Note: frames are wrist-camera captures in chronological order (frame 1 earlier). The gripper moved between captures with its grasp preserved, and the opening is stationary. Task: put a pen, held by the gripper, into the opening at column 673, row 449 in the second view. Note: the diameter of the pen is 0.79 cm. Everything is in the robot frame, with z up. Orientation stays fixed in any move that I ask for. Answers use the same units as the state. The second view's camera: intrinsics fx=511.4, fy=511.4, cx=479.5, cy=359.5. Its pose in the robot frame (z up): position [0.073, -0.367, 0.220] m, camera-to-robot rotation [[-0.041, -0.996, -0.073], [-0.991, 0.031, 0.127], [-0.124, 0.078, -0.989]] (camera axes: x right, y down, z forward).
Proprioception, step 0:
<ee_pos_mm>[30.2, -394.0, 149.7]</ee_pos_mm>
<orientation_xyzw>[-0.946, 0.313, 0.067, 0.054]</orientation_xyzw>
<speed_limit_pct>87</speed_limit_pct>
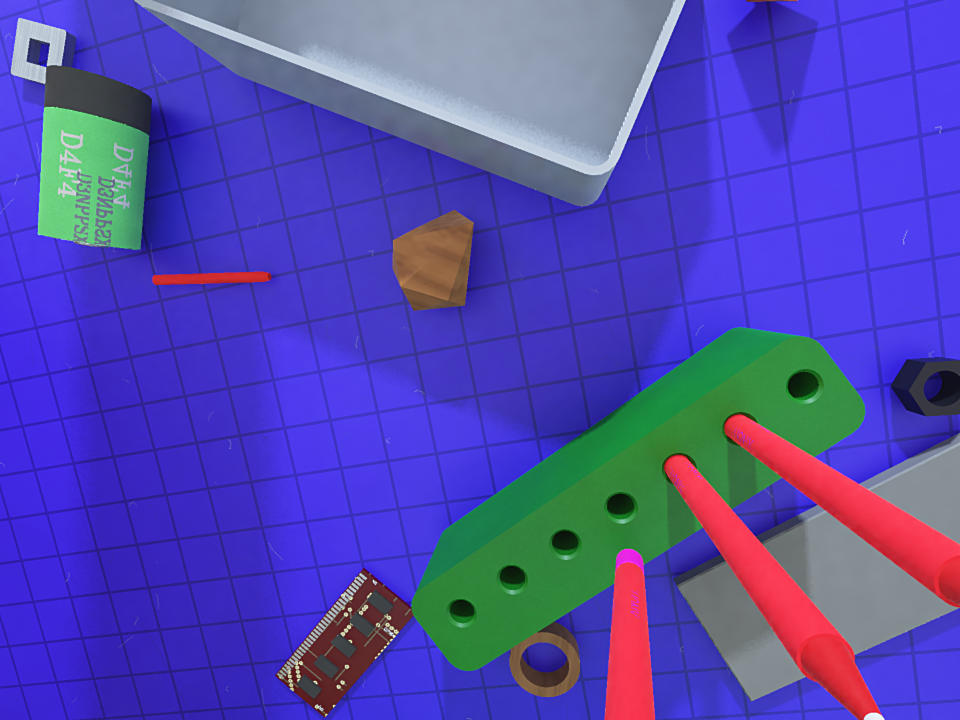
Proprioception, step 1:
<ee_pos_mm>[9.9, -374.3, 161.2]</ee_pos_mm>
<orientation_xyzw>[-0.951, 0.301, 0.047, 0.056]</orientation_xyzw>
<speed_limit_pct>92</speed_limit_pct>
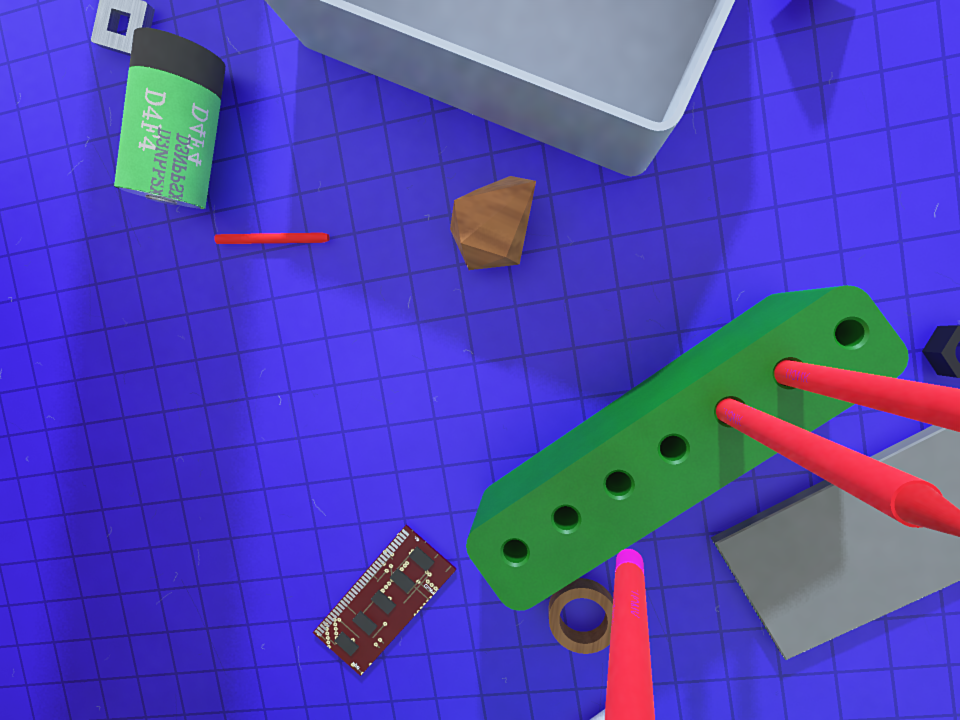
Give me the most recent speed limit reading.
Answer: 92%
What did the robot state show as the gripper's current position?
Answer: [9.9, -374.3, 161.2]
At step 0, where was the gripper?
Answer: [30.2, -394.0, 149.7]
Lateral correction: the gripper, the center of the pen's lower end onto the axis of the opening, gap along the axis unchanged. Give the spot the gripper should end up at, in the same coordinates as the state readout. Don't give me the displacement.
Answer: [39.7, -392.0, 161.2]
